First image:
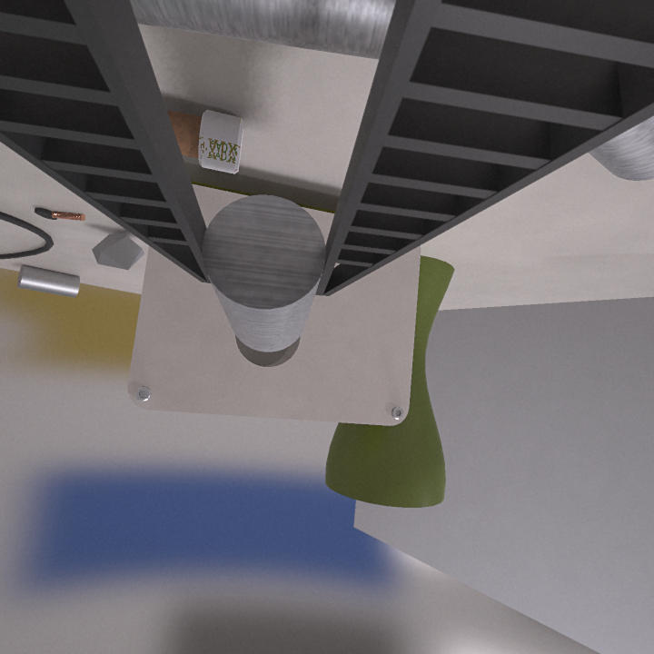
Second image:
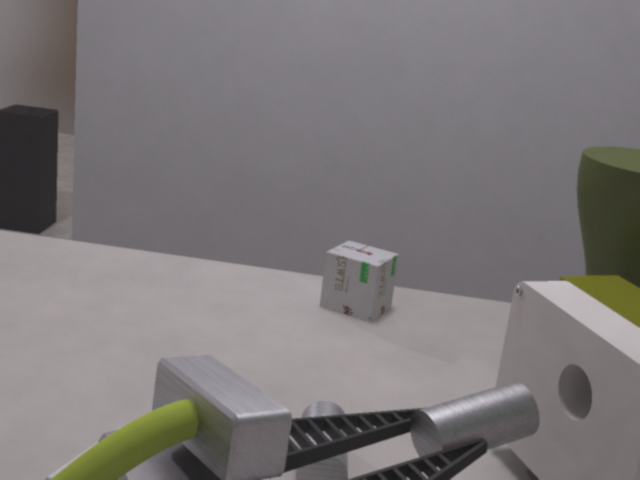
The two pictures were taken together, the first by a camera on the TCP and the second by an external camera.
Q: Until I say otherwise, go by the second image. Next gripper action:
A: Tilt the held peg's rear end 11 degrees toward the top of the picture and 4 degrees away from the viewer, pivoting on its leading end. Move the held peg 6 mm toward the top of the picture and 2 mm away from the viewer. Then push it straight in.
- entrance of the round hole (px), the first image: (268, 334)
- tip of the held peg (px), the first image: (268, 314)
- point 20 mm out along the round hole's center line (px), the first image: (276, 330)
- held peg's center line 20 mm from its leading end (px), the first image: (267, 295)
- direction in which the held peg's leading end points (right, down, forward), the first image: [-0.13, 0.22, 0.97]
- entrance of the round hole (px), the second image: (574, 392)
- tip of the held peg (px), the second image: (521, 408)
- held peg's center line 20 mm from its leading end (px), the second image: (483, 420)
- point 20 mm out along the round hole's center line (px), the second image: (536, 394)
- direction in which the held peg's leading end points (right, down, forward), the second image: [0.89, -0.16, 0.42]
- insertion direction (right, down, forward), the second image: [0.95, 0.01, 0.31]
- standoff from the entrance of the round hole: 30 mm
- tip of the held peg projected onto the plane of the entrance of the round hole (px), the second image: (578, 405)
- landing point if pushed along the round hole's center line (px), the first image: (258, 322)

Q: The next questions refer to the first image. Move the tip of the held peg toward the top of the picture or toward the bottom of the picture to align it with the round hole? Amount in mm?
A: 4 mm down

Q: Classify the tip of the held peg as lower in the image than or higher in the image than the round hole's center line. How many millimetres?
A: 4 mm higher
